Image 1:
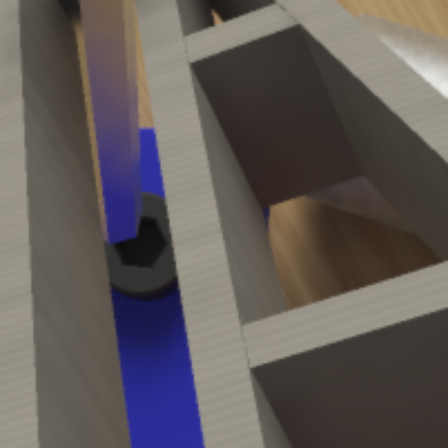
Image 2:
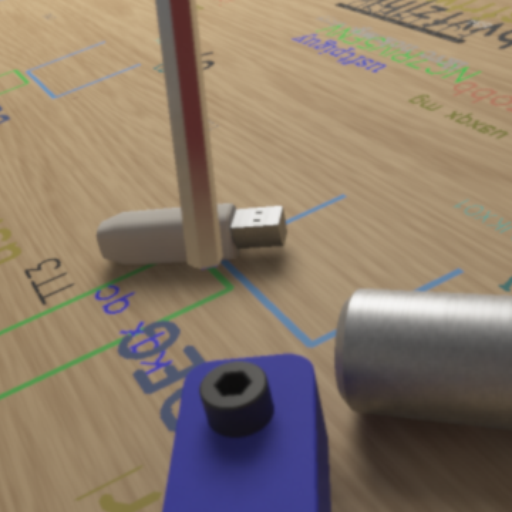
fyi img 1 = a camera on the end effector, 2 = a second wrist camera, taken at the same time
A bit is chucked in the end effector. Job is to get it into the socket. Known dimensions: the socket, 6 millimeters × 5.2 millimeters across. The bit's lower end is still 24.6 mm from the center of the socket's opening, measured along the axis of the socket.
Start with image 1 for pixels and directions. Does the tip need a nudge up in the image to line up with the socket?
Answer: yes
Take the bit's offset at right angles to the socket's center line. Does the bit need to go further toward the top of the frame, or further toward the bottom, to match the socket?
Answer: Further toward the top
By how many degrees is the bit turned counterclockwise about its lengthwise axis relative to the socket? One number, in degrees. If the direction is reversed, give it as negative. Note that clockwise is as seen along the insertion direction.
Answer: 23
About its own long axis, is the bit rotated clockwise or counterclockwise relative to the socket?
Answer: counterclockwise
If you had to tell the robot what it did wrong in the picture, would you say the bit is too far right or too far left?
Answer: I'd say it's too far right.
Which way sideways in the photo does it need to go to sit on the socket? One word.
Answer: left
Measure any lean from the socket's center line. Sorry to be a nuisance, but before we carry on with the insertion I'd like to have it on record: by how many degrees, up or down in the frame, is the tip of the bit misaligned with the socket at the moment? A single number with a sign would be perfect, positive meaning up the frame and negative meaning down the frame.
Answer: -7°
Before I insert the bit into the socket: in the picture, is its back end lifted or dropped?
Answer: Lifted
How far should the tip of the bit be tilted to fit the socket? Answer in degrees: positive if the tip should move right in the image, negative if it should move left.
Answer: +7°
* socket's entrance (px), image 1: (138, 242)
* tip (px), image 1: (115, 218)
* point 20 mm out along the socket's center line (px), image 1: (112, 218)
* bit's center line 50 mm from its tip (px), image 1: (96, 31)
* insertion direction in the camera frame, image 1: [0.26, 0.29, 0.92]
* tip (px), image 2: (205, 262)
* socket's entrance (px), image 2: (232, 383)
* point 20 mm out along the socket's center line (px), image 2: (205, 285)
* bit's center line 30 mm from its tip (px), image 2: (182, 62)
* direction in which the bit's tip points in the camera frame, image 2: [0.12, 0.91, 0.40]
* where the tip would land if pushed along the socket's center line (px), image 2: (238, 385)
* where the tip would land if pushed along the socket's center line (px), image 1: (147, 248)
